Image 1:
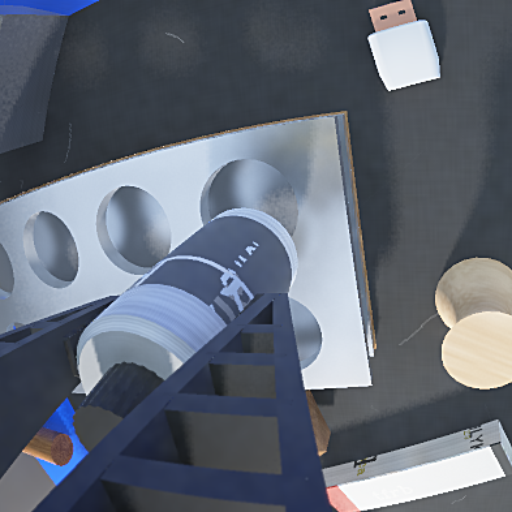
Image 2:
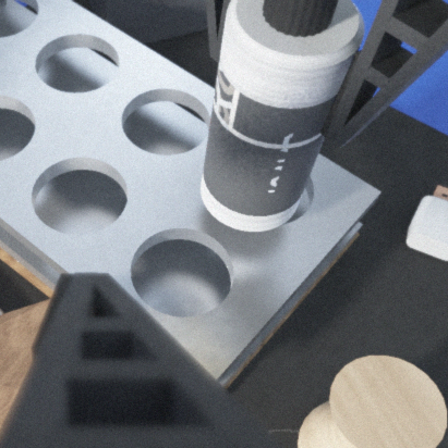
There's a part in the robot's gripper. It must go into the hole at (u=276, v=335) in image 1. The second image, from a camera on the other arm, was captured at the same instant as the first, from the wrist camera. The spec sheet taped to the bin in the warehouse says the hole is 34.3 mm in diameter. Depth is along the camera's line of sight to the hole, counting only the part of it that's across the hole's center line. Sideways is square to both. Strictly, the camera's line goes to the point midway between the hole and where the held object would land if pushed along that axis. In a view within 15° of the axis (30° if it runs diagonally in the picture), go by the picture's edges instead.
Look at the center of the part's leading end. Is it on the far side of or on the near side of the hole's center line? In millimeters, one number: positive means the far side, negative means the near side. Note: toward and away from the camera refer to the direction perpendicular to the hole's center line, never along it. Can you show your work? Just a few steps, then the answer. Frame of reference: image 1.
Image 1: leading end at (248, 257), hole at (276, 335)
Image 2: leading end at (249, 194), hole at (182, 270)
Let g be the gap along the axis, d the offset away from image 1's camera, and s the offset to the right in image 1
s ≈ -22.0 mm
In image 1 it looks -18.7 mm out along the axis: 0.58 g + 0.81 d + 0.1 s = -18.7
In image 2 it looks 19.1 mm across the axis (right is positive): -0.96 d + 0.28 s = 19.1
Solving: g = 8.3 mm, d = -26.3 mm
=> -26.3
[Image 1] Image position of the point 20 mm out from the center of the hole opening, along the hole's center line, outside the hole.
(262, 367)
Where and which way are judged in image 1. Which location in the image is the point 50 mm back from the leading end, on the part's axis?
(181, 342)
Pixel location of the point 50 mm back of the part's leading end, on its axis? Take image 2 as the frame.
(279, 78)
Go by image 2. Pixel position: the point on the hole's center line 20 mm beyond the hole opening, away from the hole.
(186, 237)
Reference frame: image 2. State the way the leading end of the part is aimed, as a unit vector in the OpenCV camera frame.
[-0.01, 0.46, 0.89]
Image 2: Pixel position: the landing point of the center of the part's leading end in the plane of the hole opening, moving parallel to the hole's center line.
(245, 208)
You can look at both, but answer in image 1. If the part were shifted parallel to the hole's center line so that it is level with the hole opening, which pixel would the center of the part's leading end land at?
(256, 247)
